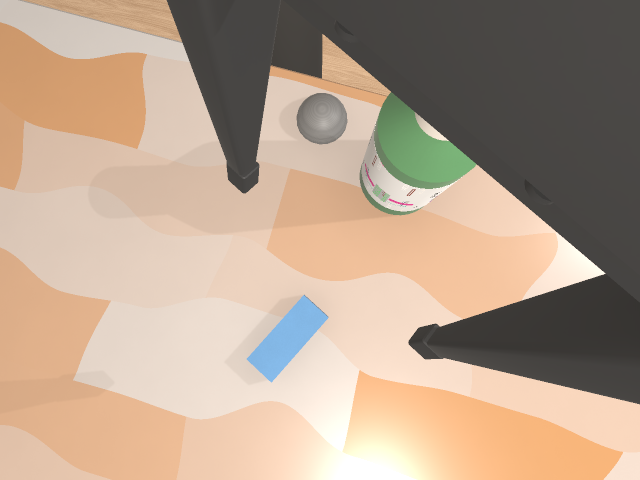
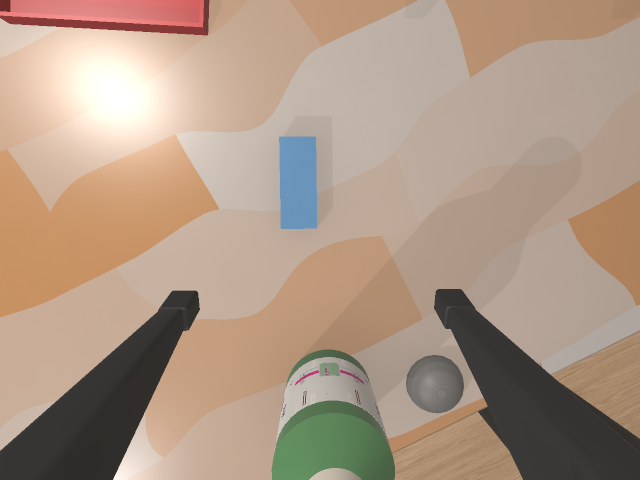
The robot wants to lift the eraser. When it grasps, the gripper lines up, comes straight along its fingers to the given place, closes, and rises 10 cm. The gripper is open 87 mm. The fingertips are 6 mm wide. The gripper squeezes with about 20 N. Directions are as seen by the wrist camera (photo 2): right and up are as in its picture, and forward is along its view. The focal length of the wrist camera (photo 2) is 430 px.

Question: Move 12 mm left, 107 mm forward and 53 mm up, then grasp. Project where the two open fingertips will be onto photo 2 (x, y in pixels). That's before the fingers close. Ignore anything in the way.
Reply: (227, 190) and (368, 190)

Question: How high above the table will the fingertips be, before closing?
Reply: 7 mm

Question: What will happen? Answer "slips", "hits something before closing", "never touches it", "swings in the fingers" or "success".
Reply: success
